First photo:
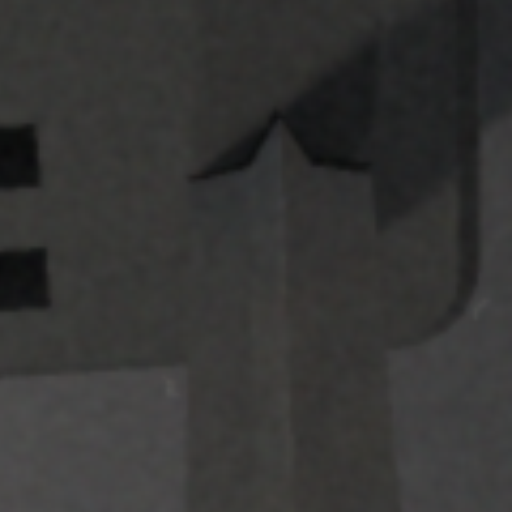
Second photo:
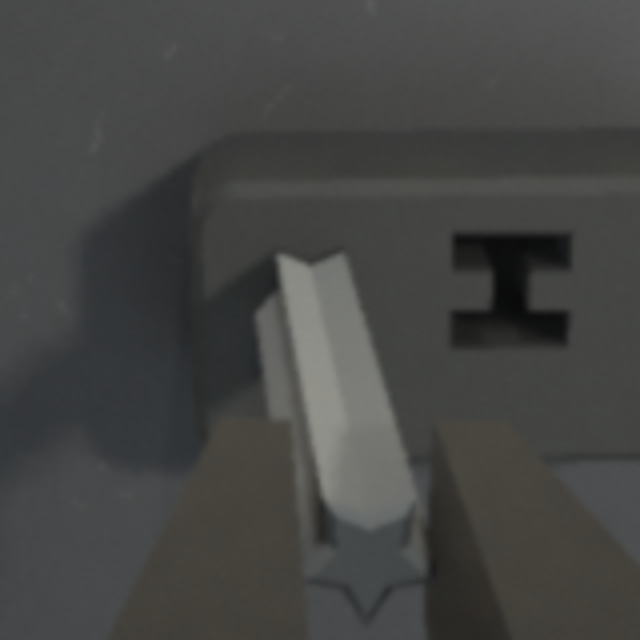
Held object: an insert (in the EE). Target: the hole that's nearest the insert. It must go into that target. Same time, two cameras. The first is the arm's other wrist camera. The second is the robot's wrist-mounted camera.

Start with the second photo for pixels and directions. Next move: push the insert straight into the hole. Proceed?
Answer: Not yet. Swing the insert's rear end 2° left, pivoting on its tip. Then guide it straight in.
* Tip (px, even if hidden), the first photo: [280, 200]
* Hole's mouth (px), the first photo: [279, 198]
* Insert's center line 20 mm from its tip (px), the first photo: [285, 349]
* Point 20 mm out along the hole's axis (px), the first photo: [297, 341]
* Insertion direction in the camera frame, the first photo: [0.07, -0.54, 0.84]
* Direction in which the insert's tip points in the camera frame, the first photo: [0.10, -0.56, 0.82]
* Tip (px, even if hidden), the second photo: [308, 294]
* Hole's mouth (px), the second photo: [309, 293]
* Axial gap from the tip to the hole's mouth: 0.3 mm
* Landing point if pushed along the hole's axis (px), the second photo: [308, 293]
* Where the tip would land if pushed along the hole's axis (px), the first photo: [280, 198]
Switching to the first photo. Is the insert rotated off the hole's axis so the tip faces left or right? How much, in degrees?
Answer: 2° right
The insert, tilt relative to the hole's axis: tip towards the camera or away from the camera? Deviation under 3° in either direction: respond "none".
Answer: none
